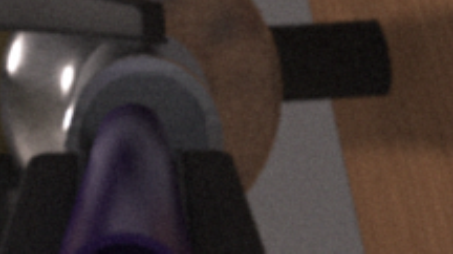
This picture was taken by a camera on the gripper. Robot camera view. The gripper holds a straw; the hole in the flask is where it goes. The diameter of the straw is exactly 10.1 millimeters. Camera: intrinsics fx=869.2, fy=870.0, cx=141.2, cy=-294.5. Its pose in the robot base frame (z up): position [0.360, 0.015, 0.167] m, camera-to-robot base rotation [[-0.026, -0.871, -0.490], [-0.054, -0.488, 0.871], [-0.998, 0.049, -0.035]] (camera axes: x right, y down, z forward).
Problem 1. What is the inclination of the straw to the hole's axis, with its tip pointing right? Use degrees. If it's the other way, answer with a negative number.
+1
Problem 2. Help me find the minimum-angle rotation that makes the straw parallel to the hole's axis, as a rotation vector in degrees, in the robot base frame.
[0, 0, -5]
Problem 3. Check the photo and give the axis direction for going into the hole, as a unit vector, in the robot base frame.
[-0.68, 0.73, -0.01]
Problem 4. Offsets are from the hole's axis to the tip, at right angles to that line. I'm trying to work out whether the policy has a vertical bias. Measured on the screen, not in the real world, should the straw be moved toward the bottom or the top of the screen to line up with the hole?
Bottom
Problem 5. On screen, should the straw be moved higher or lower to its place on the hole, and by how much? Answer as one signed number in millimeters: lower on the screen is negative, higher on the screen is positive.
-2.2 mm
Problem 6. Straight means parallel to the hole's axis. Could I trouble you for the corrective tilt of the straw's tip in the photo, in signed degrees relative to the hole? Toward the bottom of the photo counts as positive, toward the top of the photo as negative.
-5°
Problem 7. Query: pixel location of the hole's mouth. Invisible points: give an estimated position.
(144, 142)
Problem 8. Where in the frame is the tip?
(132, 142)
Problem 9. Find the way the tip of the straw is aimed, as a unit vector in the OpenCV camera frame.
[0.00, 0.32, 0.95]
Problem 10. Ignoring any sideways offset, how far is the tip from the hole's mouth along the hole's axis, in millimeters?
Hard to tell when looking along the axis: about 0 to 15 mm. A side view would settle it.
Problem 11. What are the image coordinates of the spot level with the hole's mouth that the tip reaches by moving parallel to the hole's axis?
(132, 126)
